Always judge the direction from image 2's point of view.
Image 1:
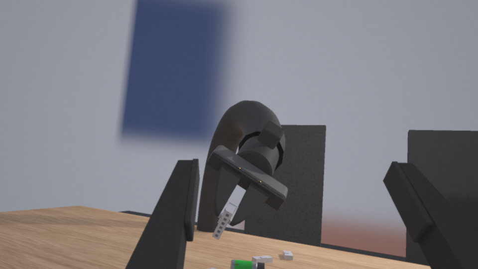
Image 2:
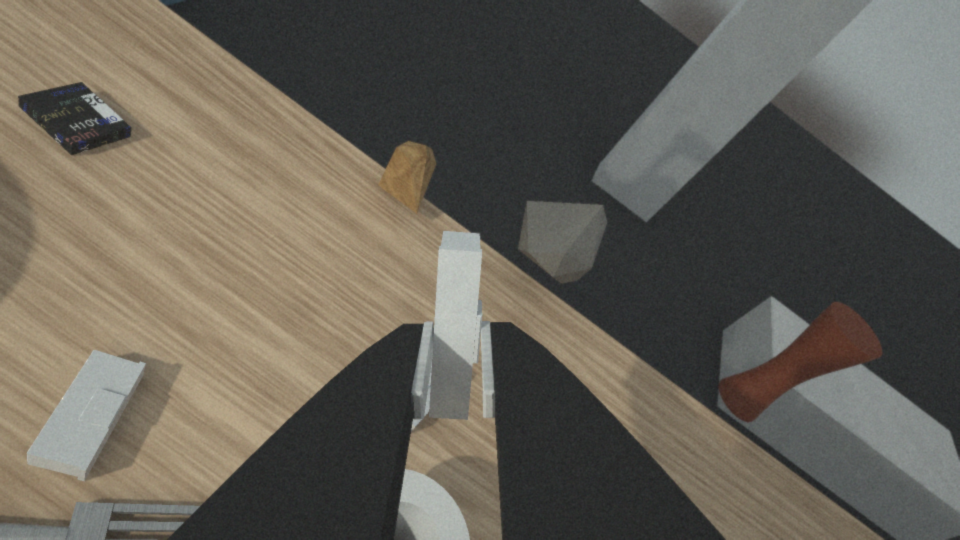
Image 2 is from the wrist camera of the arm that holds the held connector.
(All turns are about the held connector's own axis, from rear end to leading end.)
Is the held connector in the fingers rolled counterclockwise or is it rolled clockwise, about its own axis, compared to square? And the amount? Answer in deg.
clockwise, 5°

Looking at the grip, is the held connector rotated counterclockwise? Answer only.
no

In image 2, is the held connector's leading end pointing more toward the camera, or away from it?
away
